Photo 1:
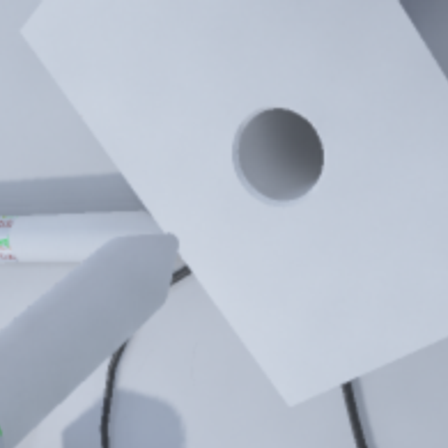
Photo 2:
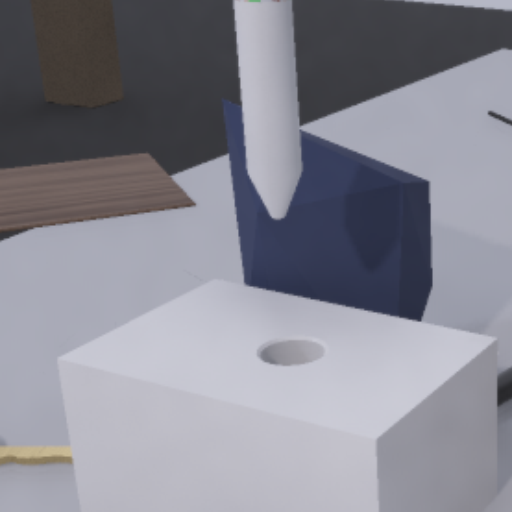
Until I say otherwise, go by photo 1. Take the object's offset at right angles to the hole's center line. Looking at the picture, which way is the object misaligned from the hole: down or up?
Up
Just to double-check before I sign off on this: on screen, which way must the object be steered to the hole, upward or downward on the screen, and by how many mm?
Downward, 1.3 mm
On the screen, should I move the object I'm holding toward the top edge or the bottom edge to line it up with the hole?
bottom
